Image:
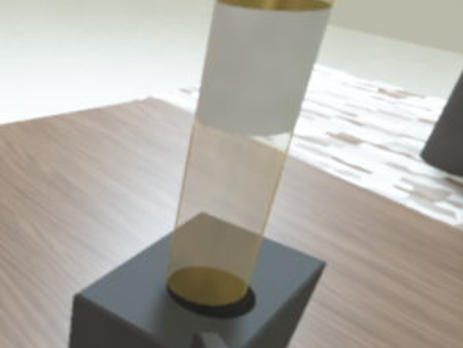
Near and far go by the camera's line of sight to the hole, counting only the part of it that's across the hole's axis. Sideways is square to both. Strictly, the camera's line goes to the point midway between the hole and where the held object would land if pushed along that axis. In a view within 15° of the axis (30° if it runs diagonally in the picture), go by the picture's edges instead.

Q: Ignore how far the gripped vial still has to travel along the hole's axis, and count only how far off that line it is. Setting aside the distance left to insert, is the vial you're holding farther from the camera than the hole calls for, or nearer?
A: Nearer
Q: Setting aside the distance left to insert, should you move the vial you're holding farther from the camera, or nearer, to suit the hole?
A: Farther
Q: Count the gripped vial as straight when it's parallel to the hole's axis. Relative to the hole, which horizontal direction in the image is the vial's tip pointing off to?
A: Right
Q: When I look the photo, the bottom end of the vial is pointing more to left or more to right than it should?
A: right
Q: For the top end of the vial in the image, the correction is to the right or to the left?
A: right
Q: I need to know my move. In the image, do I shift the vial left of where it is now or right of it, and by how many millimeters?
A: Right of it, 2.2 mm
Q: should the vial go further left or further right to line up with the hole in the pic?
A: further right
